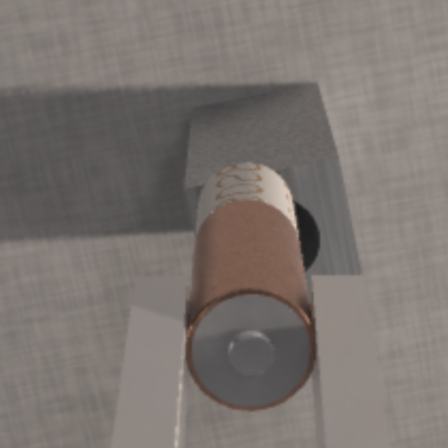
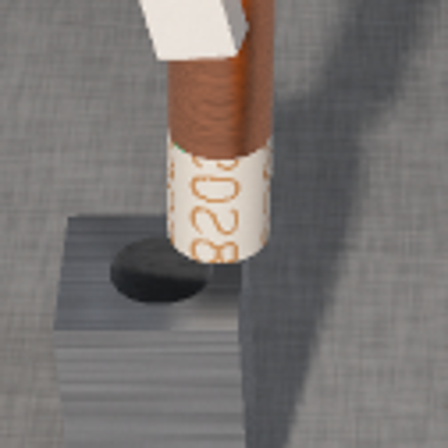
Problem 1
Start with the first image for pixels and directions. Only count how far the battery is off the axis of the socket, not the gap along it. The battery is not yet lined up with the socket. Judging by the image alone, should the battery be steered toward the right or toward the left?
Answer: Toward the right

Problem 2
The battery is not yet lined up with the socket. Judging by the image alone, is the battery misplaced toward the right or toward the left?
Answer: Toward the left

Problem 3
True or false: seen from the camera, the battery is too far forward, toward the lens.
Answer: True

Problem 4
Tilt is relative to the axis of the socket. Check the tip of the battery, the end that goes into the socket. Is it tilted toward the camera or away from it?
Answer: Away from it
